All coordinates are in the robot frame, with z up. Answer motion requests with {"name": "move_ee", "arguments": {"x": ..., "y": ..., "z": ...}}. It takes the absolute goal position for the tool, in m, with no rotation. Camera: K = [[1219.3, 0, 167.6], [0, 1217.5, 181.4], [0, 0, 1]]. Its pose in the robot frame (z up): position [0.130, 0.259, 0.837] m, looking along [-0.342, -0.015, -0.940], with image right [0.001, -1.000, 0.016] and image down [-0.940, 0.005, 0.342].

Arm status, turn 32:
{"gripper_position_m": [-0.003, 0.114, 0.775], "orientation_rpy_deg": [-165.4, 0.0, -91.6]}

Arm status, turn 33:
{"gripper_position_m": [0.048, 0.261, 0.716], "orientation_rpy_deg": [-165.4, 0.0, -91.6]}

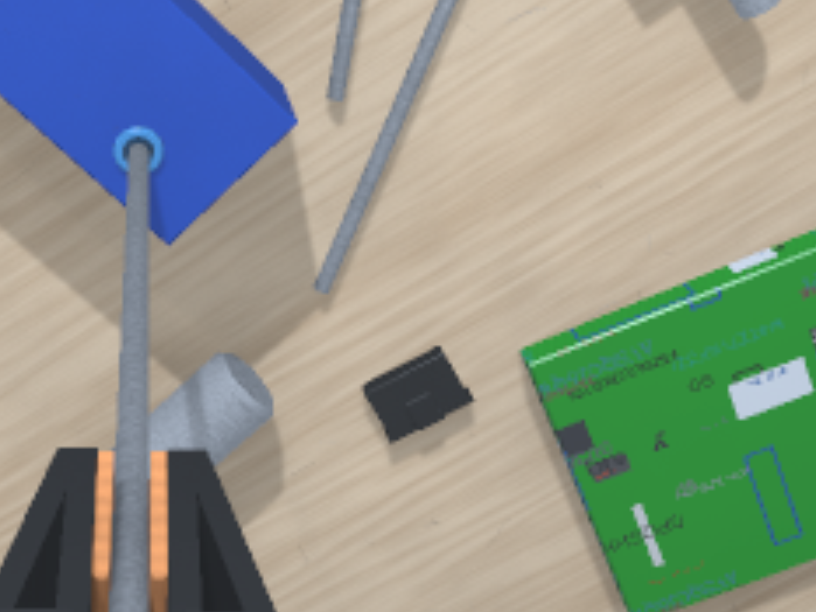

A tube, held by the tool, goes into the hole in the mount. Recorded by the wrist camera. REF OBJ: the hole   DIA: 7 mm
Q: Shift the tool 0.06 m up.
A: {"name": "move_ee", "arguments": {"x": 0.048, "y": 0.261, "z": 0.776}}
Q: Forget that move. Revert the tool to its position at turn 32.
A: {"name": "move_ee", "arguments": {"x": -0.003, "y": 0.114, "z": 0.775}}
